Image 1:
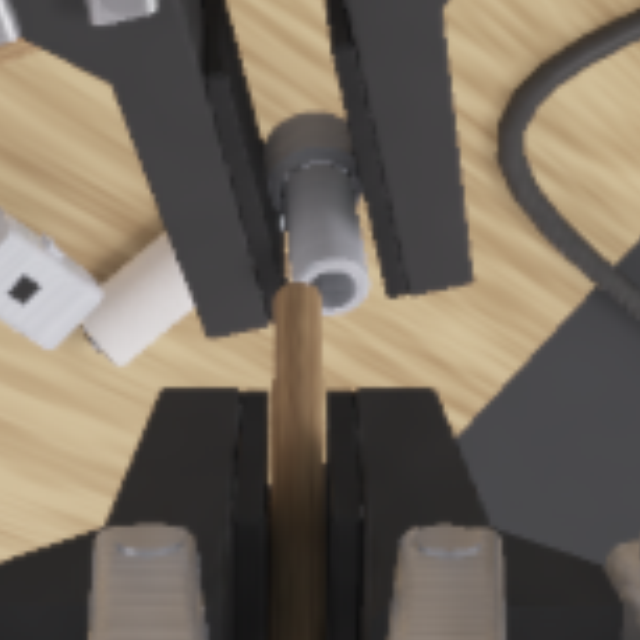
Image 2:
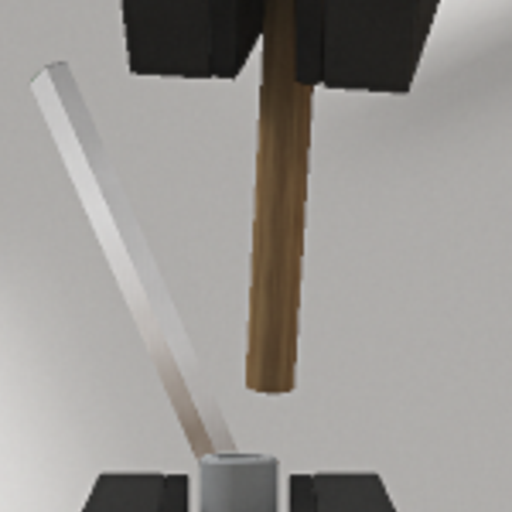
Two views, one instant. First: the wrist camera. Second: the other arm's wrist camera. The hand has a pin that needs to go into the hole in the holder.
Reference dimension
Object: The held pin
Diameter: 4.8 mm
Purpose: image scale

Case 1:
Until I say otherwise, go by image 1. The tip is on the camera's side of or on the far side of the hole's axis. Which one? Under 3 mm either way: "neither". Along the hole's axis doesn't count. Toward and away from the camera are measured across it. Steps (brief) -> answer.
Image 1: tip at (298, 301), hole at (331, 290)
Image 2: tip at (269, 386), hole at (238, 456)
Let g be the gap along the axis, d the offset away from image 1's camera, and s the offset to the right in image 1
s ≈ -3.6 mm
In image 1 it looks 0.7 mm out along the axis: 0.69 g + 0.72 d + 0.01 s = 0.7
In image 2 it looks 6.8 mm out along the axis: 0.99 g + 0.11 d + 0.01 s = 6.8
Solving: g = 7.6 mm, d = -6.3 mm
Final answer: Camera's side
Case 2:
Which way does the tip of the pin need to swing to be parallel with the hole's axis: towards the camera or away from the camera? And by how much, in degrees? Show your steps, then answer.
If it were straight, the pin would be seen about 44° from end-on
It's seen about 32° from end-on
Its rear end leans 44 - 32 = 12° towards the camera, so its tip points away from the camera
Final answer: 12° towards
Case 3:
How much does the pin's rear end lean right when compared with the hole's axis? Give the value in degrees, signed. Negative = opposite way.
-4
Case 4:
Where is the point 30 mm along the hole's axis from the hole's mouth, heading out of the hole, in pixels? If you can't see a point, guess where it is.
(363, 505)
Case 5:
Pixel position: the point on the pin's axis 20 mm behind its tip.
(297, 417)
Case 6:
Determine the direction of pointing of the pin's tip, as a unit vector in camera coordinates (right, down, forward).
[0.01, -0.61, 0.79]
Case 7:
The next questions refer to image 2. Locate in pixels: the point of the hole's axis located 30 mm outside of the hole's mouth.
(238, 154)
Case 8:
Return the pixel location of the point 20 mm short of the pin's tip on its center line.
(281, 177)
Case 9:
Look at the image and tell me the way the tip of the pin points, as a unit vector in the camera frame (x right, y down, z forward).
[-0.05, 0.92, 0.40]
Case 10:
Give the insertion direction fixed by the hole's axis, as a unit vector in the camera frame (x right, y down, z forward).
[0.00, 0.98, 0.19]
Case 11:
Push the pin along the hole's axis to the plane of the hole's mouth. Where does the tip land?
(269, 464)
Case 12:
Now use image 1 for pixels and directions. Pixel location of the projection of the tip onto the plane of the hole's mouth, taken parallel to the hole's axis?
(291, 250)
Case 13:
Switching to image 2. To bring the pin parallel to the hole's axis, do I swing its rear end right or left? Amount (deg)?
3° left
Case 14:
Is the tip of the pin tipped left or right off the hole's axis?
Left
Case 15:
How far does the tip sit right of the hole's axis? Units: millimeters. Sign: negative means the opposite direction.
3.1
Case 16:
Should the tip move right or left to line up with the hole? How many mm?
3.1 mm left
